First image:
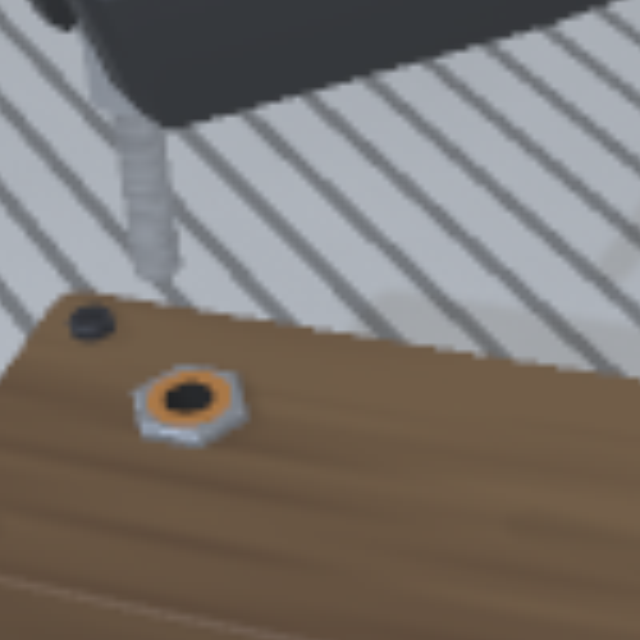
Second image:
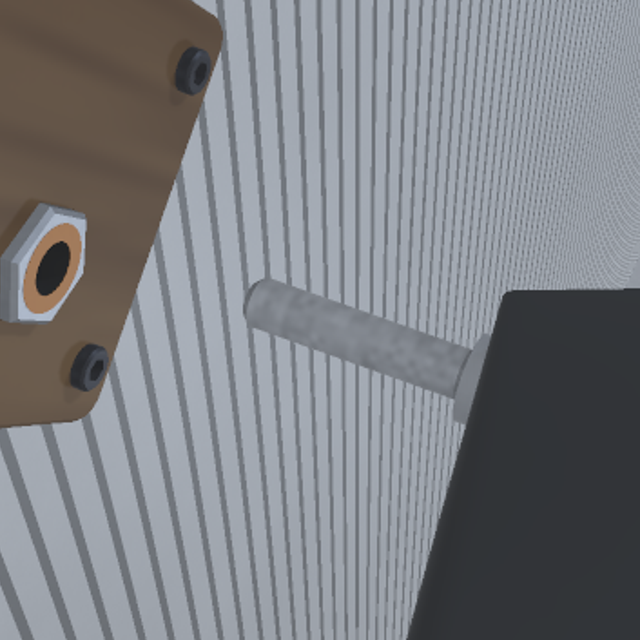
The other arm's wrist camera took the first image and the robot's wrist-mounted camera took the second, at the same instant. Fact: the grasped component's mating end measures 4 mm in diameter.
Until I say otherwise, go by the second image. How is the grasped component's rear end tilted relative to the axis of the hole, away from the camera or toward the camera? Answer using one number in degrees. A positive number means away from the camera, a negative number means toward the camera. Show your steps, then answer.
If it were straight, the grasped component would be seen about 70° from end-on
It's seen about 70° from end-on
Its rear end leans 70 - 70 = 0°
Final answer: 0
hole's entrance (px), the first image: (189, 398)
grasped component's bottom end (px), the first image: (158, 272)
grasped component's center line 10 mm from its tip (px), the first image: (144, 172)
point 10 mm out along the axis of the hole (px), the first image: (176, 307)
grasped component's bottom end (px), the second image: (251, 299)
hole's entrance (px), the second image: (52, 268)
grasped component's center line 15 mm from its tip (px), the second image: (433, 364)
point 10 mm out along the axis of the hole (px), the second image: (170, 310)
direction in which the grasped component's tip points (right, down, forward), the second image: [-0.94, -0.33, 0.09]
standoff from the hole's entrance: 15.9 mm
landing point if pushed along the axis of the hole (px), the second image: (63, 232)
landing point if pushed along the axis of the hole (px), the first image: (178, 419)
